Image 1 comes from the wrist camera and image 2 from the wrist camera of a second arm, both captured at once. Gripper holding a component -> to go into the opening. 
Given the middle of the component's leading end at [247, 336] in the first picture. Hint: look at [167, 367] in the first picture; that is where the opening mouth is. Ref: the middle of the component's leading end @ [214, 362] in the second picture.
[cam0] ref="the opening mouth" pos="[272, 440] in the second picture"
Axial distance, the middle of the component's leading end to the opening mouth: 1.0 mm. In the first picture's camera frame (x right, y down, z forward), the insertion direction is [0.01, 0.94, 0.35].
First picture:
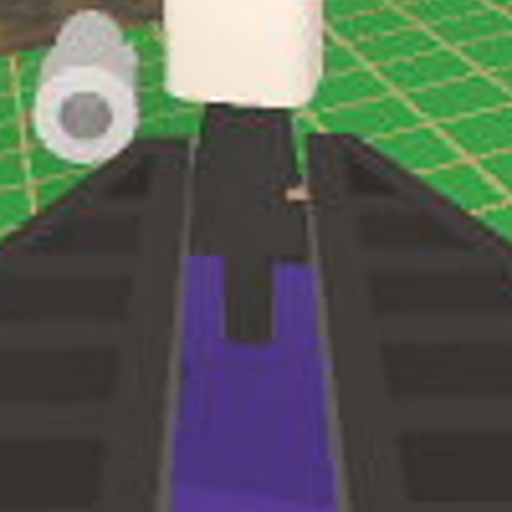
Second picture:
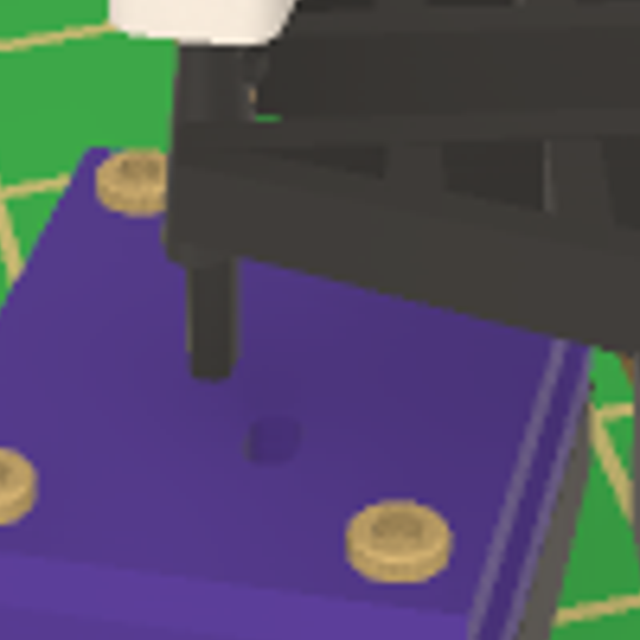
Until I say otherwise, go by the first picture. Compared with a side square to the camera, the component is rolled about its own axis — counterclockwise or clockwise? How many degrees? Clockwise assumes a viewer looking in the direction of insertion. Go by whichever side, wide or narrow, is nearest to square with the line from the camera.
Can't tell exactly from this view: somewhere between 18° clockwise and 20° counterclockwise. I'd look again from closer, or from another side.

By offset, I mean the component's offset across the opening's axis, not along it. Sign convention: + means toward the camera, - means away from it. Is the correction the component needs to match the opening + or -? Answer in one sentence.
The correction is +.

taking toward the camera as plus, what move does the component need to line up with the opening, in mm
+3 mm

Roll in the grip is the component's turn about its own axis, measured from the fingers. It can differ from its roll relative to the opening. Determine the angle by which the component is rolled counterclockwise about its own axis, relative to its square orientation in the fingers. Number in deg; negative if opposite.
-14

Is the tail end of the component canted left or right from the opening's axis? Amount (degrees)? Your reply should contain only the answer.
0°
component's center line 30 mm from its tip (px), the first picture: [245, 59]
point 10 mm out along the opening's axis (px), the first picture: [163, 279]
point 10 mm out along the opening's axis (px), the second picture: [272, 310]
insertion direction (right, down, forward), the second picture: [0.01, 0.87, 0.49]
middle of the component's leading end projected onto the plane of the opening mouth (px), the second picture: [214, 373]
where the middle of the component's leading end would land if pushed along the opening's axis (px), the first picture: [247, 344]

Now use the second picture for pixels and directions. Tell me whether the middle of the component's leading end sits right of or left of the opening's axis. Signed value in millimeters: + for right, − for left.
-4

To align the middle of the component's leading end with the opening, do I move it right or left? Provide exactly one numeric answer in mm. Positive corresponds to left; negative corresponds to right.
-4
